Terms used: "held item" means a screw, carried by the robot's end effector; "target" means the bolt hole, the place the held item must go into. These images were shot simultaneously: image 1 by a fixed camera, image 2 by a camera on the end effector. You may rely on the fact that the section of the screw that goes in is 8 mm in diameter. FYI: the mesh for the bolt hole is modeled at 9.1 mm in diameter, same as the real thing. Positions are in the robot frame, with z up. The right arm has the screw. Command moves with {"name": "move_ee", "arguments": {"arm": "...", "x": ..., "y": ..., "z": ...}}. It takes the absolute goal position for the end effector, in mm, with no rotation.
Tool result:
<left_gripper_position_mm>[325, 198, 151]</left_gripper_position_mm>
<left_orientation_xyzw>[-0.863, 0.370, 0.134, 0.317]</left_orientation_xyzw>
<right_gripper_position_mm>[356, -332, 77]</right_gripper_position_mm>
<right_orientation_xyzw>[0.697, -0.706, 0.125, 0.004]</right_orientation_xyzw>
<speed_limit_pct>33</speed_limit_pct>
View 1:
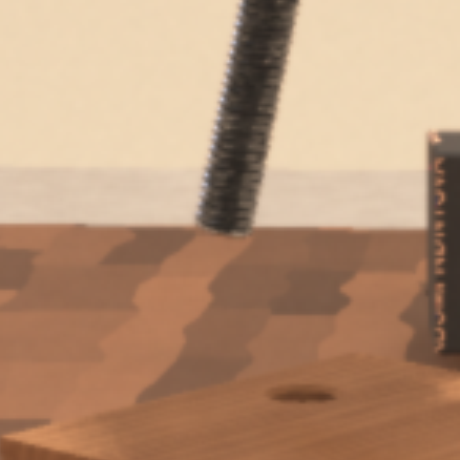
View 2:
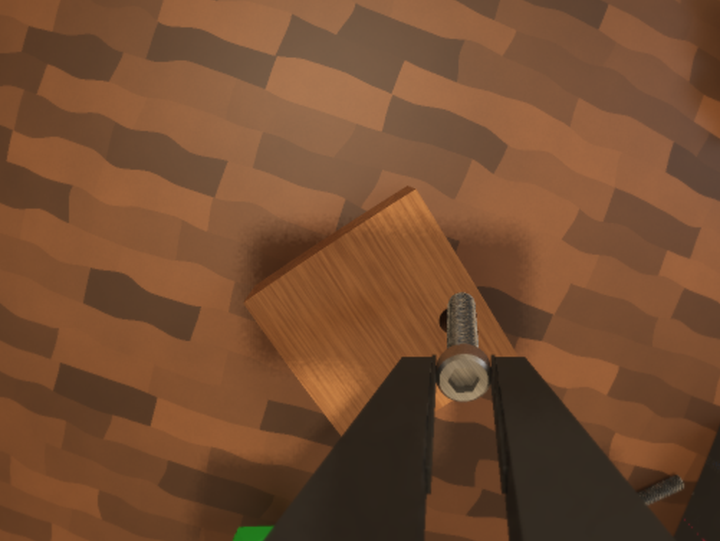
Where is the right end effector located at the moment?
[356, -332, 77]
